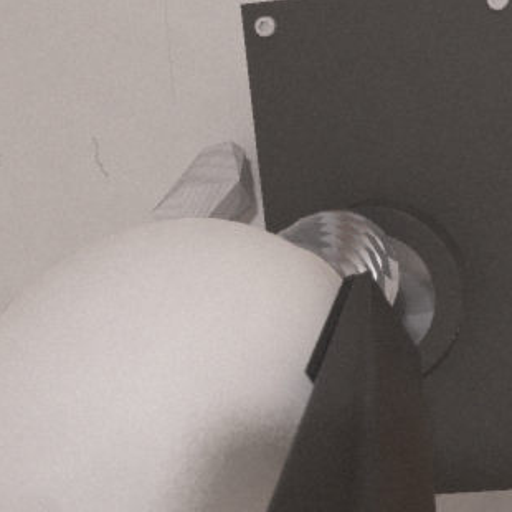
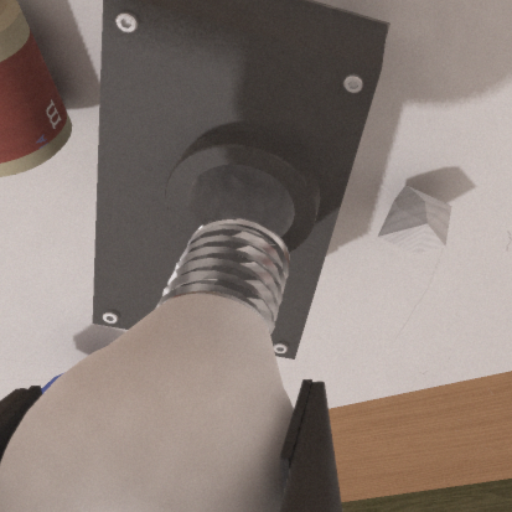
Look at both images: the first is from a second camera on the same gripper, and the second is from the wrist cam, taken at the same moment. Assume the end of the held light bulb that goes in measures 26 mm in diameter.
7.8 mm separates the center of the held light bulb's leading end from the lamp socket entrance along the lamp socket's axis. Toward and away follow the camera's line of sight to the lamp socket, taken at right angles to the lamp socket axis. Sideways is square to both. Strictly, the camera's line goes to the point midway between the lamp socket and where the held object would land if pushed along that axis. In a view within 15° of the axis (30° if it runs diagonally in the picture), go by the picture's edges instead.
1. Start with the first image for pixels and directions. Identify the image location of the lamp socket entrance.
(371, 297)
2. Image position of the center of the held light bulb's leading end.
(339, 271)
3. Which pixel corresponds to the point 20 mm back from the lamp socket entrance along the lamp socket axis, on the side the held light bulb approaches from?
(334, 336)
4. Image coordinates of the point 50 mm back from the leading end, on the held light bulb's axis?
(200, 388)
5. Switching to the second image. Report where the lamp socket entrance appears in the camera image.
(241, 207)
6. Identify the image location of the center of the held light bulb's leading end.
(240, 253)
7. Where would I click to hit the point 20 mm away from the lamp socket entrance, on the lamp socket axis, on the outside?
(219, 261)
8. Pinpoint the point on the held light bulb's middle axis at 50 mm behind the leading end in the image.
(171, 440)
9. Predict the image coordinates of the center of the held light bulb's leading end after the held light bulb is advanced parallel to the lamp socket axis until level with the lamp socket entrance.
(248, 233)
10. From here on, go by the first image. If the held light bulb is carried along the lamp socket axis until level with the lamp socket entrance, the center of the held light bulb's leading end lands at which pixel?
(353, 259)
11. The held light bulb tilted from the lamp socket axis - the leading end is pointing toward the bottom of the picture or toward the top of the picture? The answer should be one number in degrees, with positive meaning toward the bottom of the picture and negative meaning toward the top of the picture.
0.0
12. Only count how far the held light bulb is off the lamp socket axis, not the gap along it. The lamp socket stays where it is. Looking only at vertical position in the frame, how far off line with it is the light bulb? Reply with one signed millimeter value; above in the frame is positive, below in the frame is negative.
+7.9 mm
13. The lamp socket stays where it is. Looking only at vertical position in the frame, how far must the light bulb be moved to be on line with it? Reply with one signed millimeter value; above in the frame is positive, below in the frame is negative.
-7.9 mm
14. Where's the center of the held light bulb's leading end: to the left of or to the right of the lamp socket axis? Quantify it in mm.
Left, 3.8 mm
